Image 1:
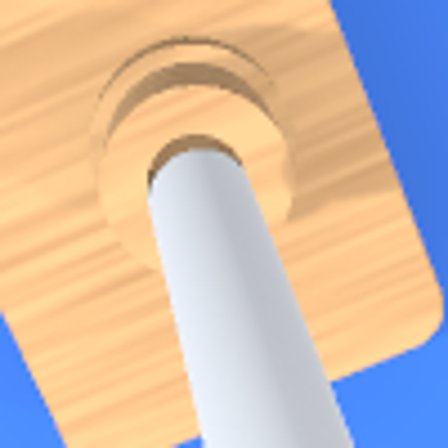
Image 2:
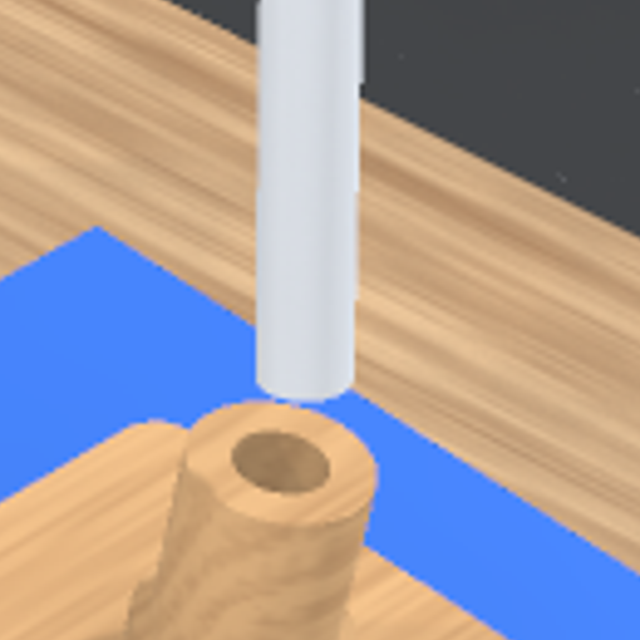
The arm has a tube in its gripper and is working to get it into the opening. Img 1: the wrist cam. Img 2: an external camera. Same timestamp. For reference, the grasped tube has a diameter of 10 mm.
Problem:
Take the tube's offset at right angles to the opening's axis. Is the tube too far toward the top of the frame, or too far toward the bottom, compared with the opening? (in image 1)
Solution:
Too far toward the top

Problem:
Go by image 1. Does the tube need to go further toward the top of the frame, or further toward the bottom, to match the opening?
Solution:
Further toward the bottom

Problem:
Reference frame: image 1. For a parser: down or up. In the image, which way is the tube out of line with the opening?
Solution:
up

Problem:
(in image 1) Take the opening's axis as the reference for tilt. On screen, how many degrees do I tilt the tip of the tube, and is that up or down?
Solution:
10.5°, down

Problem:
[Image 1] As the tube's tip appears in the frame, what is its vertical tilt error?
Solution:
Tip tilted up

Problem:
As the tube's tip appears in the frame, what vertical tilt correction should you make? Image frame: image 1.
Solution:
Tip tilted down

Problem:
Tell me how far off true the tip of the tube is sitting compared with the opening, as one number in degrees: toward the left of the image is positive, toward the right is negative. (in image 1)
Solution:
5.1°
